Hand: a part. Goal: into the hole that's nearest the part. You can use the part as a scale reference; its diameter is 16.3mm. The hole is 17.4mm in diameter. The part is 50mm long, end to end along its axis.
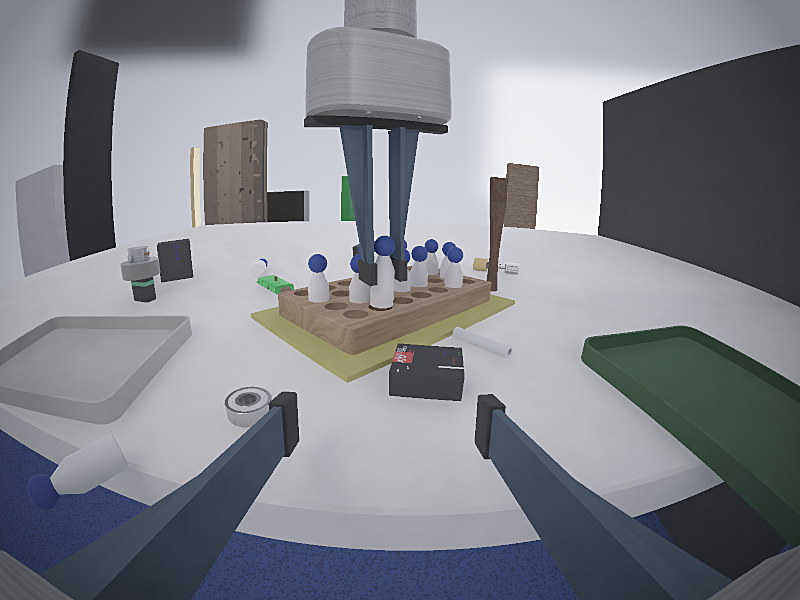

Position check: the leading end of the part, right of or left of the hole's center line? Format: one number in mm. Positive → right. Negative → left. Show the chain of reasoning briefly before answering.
Bottom at [381, 305], hole at [380, 306]
Gap along the axis ≈ 1.8 mm
Pushed straight in, it lands at [381, 307]
Its miss has a component of 1.2 px right
Scale that way ≈ 1.4 px/mm
Offset = 1.2 / 1.4 = 0.9 mm
Final answer: 0.9
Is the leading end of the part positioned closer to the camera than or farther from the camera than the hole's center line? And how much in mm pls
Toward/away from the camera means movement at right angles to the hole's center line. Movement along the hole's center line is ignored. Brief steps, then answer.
Bottom at [381, 305], hole at [380, 306]
Gap along the axis ≈ 1.8 mm
Pushed straight in, it lands at [381, 307]
Its miss has a component of 0.6 px closer to the camera
Scale that way ≈ 0.45 px/mm
Offset = 0.6 / 0.45 = 1.3 mm
Final answer: closer, 1.3 mm
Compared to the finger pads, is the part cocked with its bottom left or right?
left
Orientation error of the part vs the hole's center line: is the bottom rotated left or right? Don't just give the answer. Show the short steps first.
Bottom at [381, 305]
30 mm back along its center line: [383, 263]
If it were straight, that would be at [382, 263]
The difference has a component of 1.5 px right
At about 1.45 px/mm, that's 1.5 / 1.45 = 1.0 mm
Its top leans asin(1.0 / 30) = 2° that way, so its bottom points left
Final answer: left
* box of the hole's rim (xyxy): [368, 303, 392, 311]
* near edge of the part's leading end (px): [381, 308]
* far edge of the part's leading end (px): [381, 302]
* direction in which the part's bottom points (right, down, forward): [-0.06, 0.96, 0.28]
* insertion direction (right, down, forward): [-0.02, 0.95, 0.30]
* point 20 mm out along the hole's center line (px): [380, 279]
